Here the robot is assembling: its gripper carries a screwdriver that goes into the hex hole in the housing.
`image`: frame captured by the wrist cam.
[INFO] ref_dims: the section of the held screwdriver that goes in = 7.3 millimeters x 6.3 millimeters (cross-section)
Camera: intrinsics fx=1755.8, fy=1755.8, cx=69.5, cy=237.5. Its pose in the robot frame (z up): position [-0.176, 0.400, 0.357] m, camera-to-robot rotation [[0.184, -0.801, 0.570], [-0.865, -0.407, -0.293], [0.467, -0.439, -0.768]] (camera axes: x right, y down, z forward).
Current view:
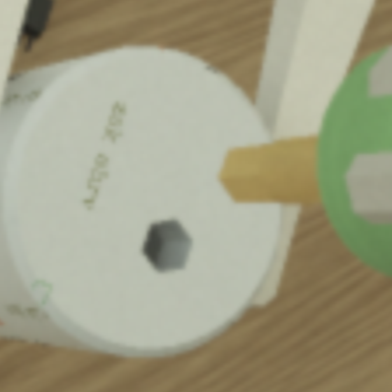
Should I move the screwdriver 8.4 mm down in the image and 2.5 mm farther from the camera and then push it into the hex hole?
Not yet. Turn the screwdriver 2.1 degrees counterclockwise, as seen from its tail end. Then make that move, and slide it straight in.

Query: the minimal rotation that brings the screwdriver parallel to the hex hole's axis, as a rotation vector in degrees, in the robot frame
[0, 0, 0]

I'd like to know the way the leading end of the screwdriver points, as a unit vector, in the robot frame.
[0.45, 0.06, -0.89]

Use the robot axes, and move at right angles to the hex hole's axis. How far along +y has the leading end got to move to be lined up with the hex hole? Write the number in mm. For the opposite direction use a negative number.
-5.9
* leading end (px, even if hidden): (243, 174)
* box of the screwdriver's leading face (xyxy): [220, 149, 266, 199]
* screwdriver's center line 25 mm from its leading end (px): (361, 166)
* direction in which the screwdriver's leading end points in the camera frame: [-0.39, 0.00, 0.92]
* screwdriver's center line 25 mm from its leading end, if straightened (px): (361, 166)
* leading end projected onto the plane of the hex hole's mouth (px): (147, 181)
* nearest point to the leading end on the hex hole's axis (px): (265, 247)
